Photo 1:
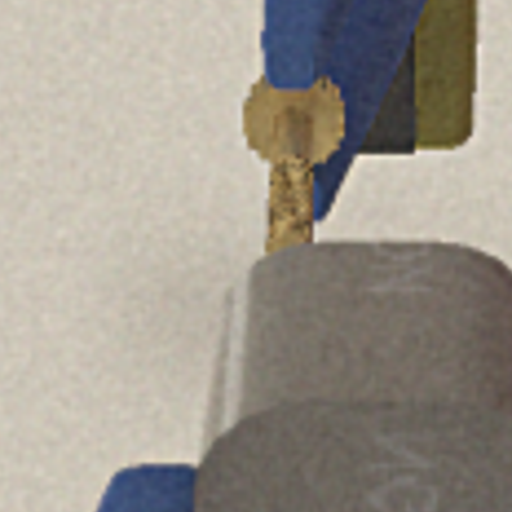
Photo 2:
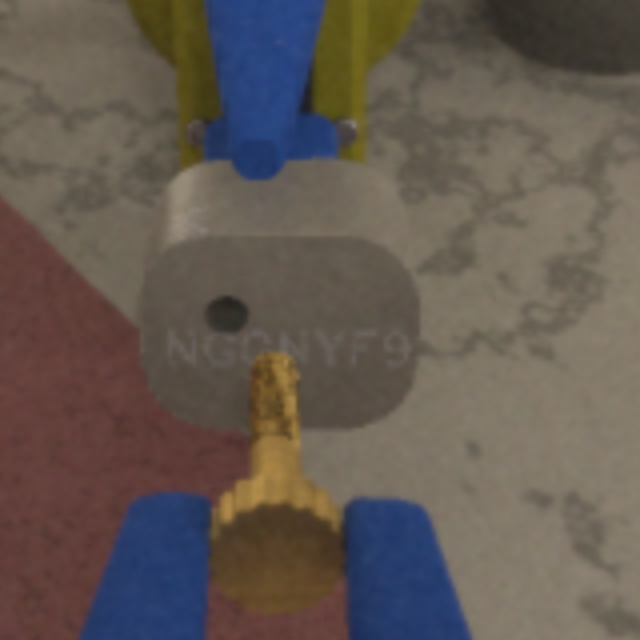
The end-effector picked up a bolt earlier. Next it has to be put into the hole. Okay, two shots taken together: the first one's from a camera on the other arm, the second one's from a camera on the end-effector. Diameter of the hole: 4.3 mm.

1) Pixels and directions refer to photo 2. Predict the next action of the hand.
Swing the bolt's rear end 2° away from the viewer, pivoting on its tip. Move the bolt 4 mm to the left and 5 mm away from the viewer. Then push it straight in.
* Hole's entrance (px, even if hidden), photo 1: (346, 338)
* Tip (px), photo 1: (289, 252)
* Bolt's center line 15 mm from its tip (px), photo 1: (292, 156)
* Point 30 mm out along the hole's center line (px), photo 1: (352, 117)
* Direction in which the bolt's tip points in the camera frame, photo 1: [0.04, 0.44, -0.90]
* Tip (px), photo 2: (273, 370)
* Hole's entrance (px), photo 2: (226, 315)
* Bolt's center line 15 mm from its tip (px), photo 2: (275, 480)
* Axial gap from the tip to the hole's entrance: 17 mm
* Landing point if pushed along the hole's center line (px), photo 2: (275, 270)
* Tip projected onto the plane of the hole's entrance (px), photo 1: (277, 391)
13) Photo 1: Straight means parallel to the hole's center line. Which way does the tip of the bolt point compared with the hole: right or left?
Right
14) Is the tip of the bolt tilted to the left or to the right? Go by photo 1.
The tip is tilted to the right.
